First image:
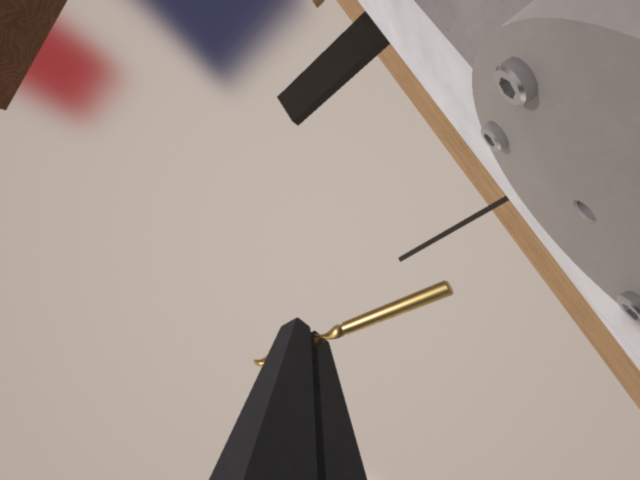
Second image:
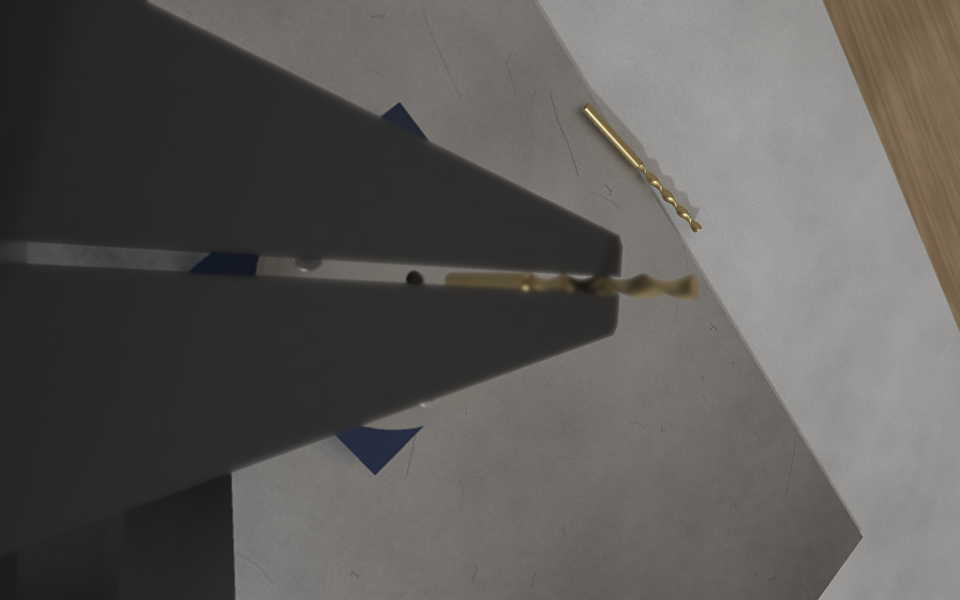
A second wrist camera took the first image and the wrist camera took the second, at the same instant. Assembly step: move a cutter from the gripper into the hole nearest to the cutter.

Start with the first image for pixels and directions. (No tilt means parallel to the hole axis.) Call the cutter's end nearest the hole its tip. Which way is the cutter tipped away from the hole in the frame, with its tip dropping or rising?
dropping
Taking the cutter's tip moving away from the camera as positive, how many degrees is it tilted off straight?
-5.6°
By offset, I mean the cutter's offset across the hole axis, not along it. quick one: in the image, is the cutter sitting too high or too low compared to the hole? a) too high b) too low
b
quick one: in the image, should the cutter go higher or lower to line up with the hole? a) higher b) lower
a
